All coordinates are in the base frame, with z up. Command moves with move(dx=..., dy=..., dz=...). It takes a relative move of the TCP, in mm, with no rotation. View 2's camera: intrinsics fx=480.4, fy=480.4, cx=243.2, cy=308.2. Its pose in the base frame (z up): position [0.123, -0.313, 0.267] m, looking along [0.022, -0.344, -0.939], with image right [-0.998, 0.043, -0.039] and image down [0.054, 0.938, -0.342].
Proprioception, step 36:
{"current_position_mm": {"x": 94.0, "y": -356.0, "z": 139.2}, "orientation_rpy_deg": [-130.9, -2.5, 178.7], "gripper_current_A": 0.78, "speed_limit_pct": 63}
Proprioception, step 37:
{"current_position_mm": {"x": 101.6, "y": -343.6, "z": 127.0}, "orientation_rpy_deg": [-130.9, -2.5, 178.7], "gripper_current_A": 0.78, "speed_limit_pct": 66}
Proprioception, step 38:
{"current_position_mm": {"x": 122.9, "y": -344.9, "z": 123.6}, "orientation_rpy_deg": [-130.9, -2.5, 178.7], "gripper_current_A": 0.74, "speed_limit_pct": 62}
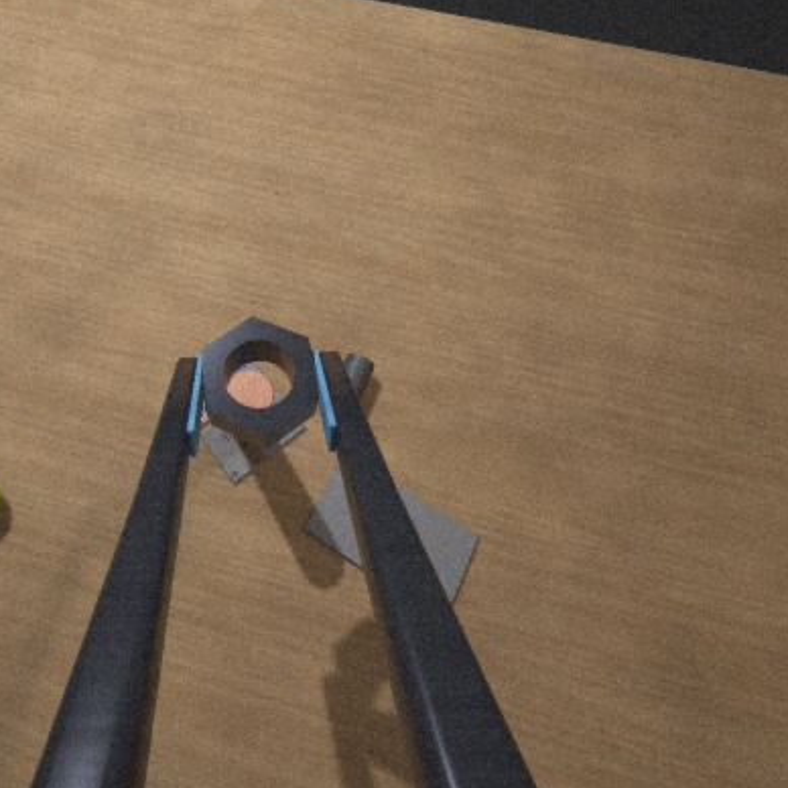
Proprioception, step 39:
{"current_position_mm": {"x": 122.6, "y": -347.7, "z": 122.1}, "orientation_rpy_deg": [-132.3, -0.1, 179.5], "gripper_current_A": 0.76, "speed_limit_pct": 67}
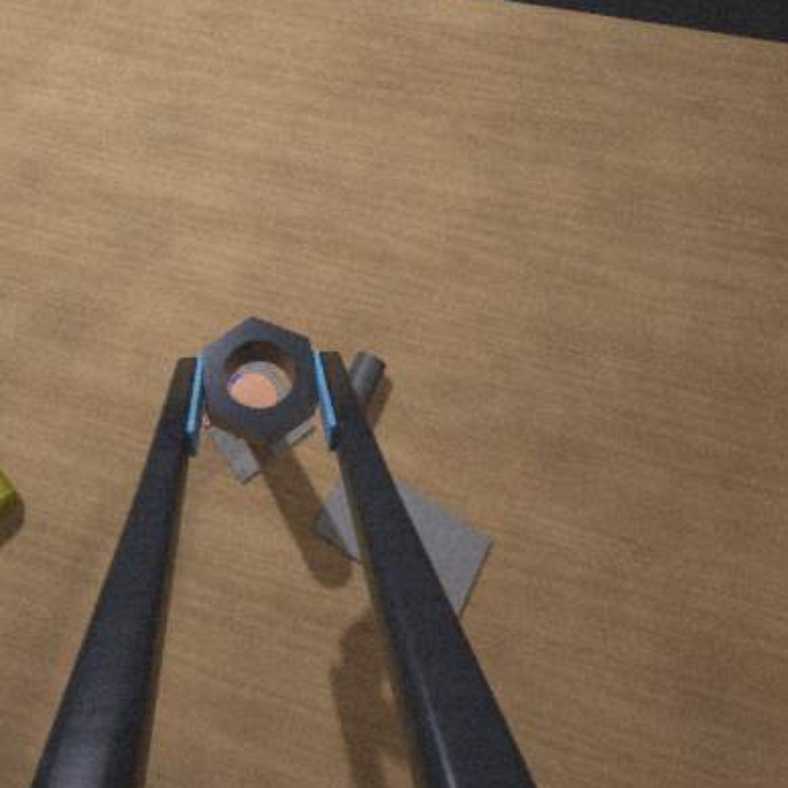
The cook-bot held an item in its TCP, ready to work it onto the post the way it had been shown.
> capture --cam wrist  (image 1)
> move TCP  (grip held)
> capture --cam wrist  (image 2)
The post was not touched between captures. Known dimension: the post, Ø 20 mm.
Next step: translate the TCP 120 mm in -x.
move(dx=-120.0, dy=0.0, dz=0.0)

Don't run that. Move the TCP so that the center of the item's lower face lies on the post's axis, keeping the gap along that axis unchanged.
move(dx=2.4, dy=-4.3, dz=0.0)

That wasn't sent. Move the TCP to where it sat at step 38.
move(dx=0.3, dy=2.8, dz=1.5)
